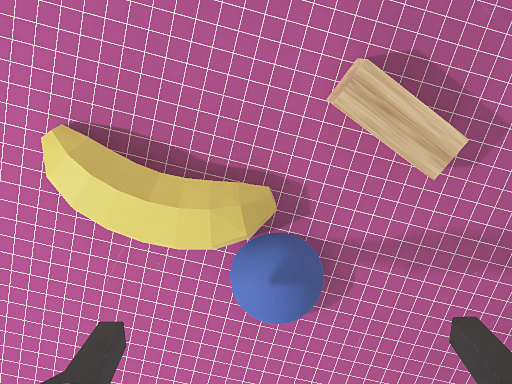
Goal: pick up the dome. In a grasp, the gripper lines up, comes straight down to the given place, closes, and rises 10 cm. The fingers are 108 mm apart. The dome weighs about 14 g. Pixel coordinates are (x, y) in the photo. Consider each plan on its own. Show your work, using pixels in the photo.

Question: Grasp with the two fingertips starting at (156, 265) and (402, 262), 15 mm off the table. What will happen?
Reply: Way in: clear.
The fingers overlap it by 6 mm from their tips.
They meet a corner or a slope.
That's too steep for friction to hold.
Answer: It slips out of the fingers as they lift.

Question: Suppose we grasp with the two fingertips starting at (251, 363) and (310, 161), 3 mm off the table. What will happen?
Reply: Way in: clear.
The fingers overlap it by 19 mm from their tips.
Width at the pads: 43 mm
Once gripped, the pads press on it about 15° from head-on.
Weight: about 14 g
Center of mass: (277, 284), 1 mm horizontally from the middle of where it's gripped
The pads can hold that.
Answer: It's held firmly, and lifts cleanly.
